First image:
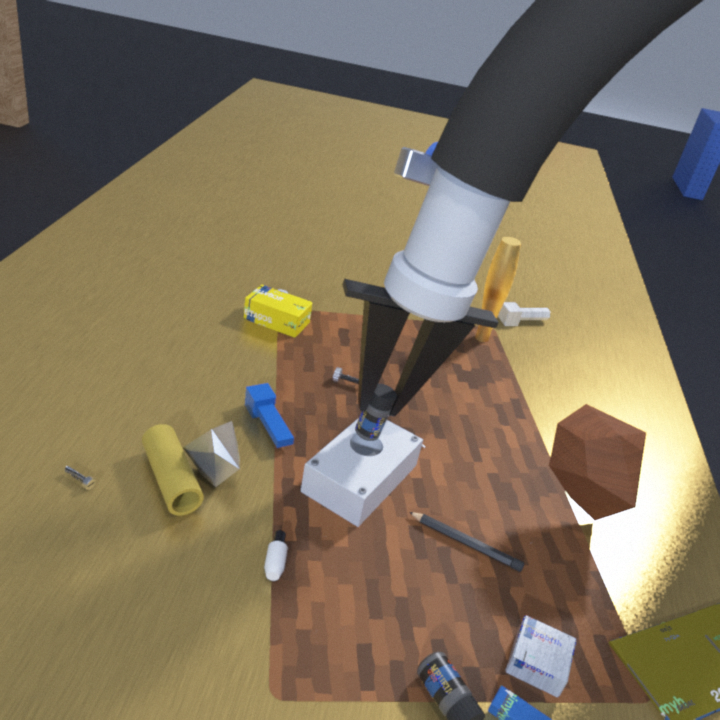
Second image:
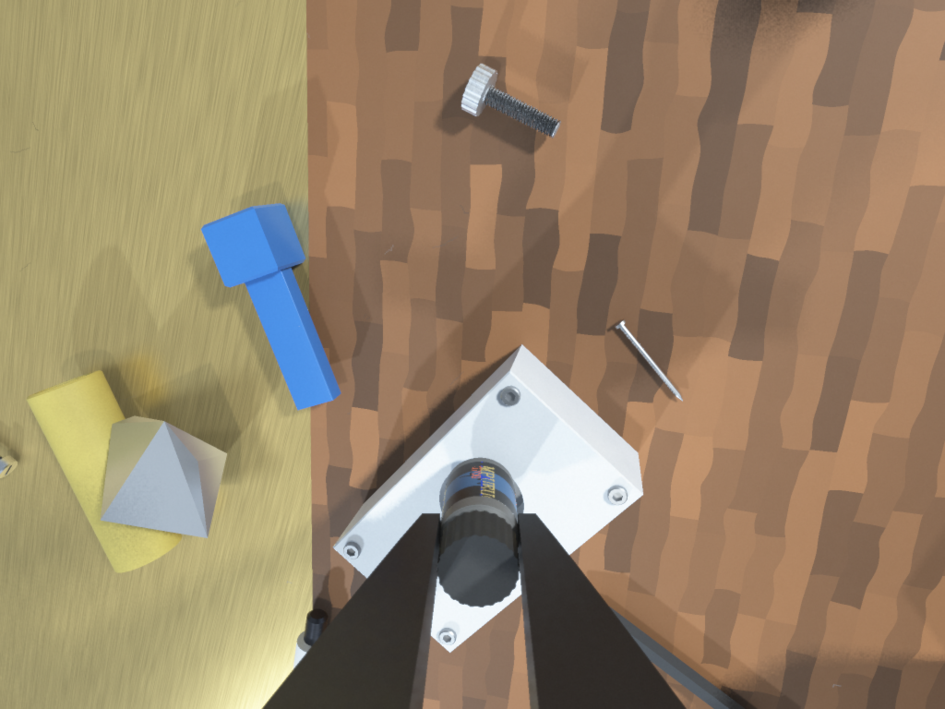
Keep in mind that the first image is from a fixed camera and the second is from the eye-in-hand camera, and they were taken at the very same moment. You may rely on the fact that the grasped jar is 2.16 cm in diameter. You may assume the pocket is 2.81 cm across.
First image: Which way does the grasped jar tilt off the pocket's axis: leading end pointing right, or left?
Left
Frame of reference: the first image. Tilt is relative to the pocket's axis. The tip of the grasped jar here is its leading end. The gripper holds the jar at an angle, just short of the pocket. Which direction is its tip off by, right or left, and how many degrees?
Left, 9 degrees
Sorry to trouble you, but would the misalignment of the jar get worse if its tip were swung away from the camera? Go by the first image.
No
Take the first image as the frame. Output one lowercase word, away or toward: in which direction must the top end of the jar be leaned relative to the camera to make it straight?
toward
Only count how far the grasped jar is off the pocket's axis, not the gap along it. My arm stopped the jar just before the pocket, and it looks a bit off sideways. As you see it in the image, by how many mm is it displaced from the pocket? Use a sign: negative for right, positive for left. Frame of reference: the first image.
+2.0 mm
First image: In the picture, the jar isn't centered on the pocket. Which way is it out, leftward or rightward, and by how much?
Leftward, 2.0 mm
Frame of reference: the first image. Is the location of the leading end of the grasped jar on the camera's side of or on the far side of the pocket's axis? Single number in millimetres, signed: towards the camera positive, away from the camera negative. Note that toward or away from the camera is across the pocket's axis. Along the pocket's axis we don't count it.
-8.1
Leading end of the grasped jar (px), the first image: [366, 433]
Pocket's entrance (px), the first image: [366, 444]
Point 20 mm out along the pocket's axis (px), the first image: [370, 426]
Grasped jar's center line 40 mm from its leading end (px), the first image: [382, 396]
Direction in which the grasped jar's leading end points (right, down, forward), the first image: [-0.32, 0.80, 0.51]
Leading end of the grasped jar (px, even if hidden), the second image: [480, 486]
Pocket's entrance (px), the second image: [481, 503]
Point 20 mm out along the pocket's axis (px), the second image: [469, 536]
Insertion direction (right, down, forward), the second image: [0.19, -0.27, 0.94]
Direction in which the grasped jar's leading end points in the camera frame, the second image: [0.02, -0.27, 0.96]
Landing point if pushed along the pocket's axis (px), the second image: [482, 479]
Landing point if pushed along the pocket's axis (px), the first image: [365, 437]
